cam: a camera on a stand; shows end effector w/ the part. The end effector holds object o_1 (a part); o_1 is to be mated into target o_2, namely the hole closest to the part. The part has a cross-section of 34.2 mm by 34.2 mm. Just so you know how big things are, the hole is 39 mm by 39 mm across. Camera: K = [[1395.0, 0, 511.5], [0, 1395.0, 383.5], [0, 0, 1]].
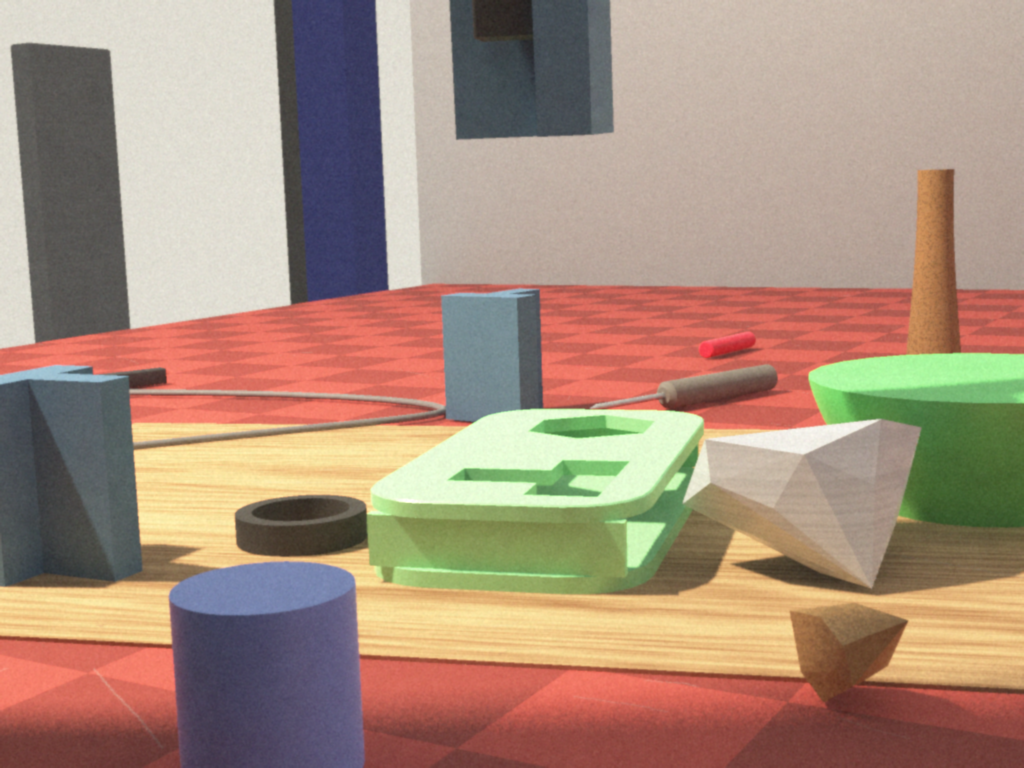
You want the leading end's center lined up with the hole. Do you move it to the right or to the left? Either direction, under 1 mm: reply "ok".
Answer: Left

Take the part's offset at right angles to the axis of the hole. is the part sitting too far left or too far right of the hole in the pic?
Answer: too far right

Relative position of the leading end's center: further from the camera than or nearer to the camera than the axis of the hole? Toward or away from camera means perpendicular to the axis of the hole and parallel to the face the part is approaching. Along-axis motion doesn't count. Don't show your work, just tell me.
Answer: Further

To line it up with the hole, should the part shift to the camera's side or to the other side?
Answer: the camera's side
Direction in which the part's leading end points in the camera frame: [0.04, 0.98, 0.18]
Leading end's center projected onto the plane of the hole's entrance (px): (541, 467)
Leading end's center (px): (531, 136)
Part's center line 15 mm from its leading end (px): (528, 71)
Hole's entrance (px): (533, 476)

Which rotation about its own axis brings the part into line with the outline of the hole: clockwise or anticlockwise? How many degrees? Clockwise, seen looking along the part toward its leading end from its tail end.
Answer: 3° clockwise
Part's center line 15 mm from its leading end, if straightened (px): (529, 71)
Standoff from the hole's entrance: 79.5 mm

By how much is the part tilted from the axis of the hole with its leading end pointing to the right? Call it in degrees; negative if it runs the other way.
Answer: +1
